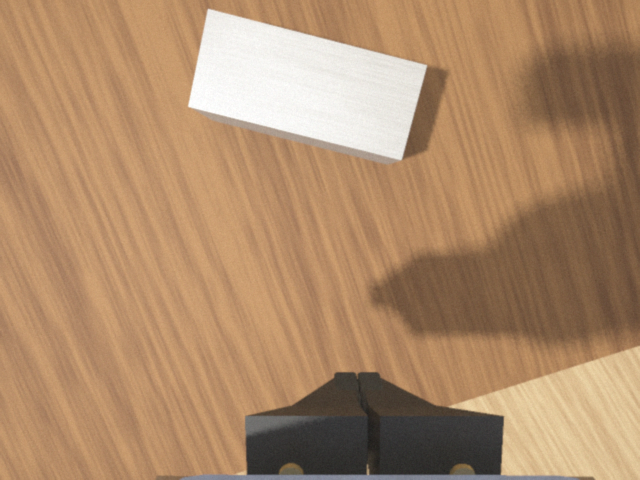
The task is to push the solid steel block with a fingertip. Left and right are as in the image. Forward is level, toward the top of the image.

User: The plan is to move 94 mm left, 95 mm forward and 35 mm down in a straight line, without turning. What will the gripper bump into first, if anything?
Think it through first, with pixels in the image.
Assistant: Path of the gripper's tip: [356, 393] to [105, 109]
Height above the table: 64 mm to 30 mm
Nothing is in the way.
Answer: Nothing
